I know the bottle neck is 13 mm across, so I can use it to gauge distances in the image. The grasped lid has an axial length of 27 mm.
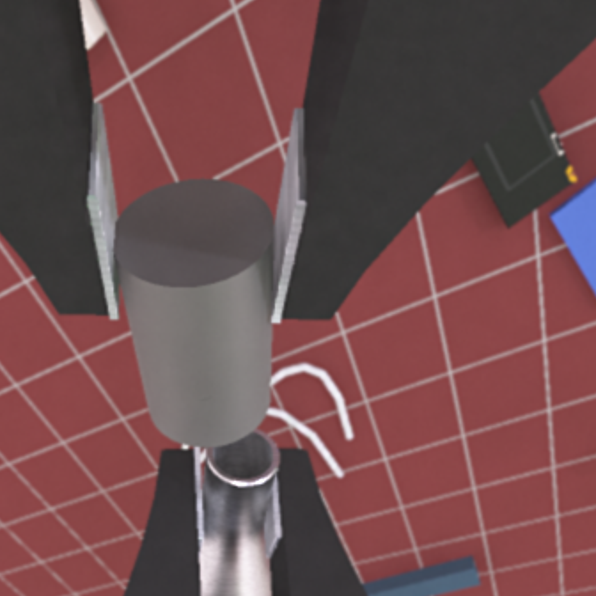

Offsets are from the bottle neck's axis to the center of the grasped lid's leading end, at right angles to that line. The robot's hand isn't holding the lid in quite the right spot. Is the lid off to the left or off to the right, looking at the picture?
It's off to the left.
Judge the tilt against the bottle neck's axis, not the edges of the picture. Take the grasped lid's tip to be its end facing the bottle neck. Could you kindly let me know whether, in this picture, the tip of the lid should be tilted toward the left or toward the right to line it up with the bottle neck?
The tip should be tilted toward the left.
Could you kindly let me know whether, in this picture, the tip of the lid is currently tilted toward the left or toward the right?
The tip is tilted toward the right.
